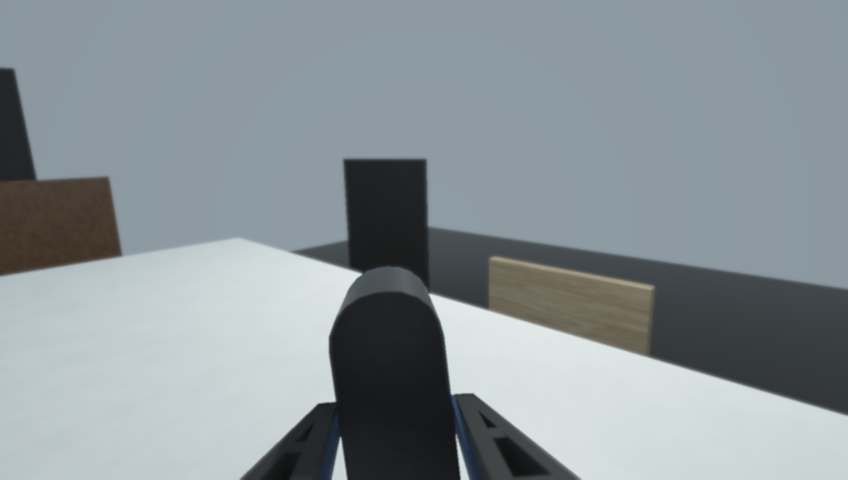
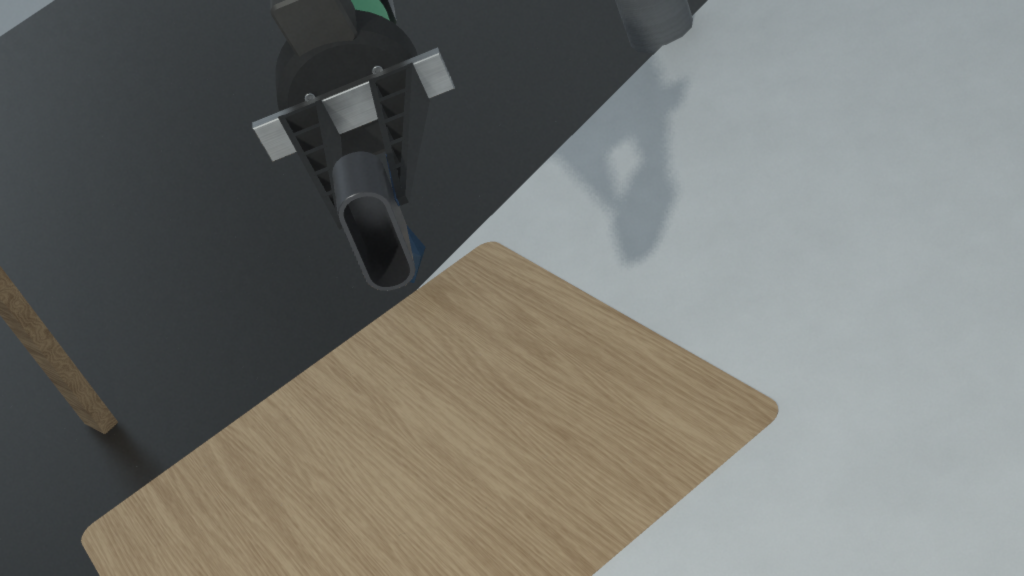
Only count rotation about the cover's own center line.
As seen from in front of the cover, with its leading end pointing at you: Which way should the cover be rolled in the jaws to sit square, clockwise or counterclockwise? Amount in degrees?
counterclockwise, 5 degrees
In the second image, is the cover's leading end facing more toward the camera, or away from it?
toward
